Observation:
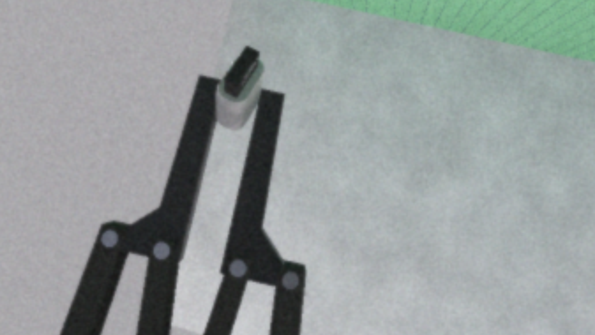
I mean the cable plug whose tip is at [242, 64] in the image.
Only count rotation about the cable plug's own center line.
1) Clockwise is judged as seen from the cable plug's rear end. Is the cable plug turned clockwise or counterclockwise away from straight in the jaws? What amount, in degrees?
16° counterclockwise
